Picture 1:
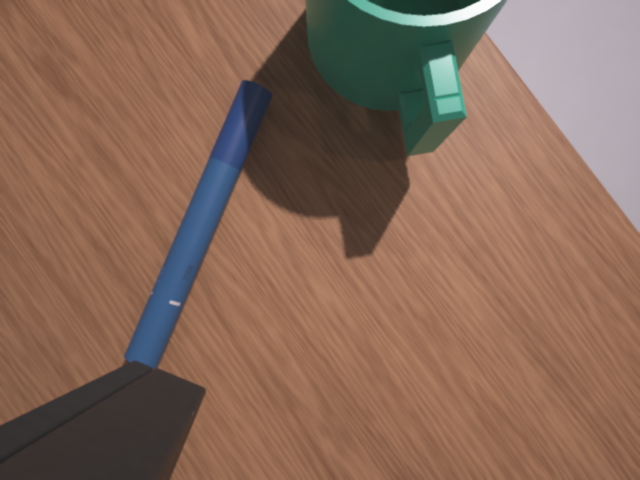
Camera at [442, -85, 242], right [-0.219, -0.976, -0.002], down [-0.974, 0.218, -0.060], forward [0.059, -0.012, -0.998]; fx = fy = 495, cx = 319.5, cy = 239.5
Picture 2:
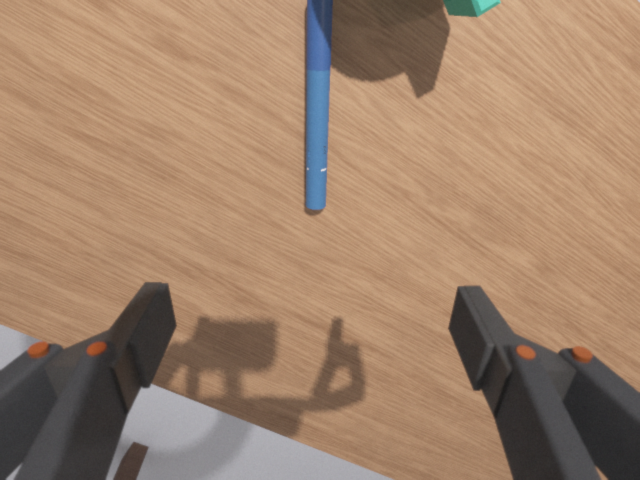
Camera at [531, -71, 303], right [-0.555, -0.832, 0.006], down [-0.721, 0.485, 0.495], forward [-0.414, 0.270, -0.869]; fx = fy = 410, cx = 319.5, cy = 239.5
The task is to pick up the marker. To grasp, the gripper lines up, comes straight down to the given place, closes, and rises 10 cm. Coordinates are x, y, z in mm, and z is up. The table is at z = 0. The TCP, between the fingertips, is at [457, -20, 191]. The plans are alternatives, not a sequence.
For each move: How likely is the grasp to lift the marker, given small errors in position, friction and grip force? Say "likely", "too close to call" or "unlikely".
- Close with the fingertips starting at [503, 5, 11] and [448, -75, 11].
too close to call
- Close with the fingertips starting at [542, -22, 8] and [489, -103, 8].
likely
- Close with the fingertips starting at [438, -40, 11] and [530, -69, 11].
unlikely
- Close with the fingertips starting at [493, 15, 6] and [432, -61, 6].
likely
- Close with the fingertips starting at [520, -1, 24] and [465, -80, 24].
unlikely
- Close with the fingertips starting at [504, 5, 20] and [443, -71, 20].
unlikely
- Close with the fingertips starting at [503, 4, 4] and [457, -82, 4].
likely
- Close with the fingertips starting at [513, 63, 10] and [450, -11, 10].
unlikely
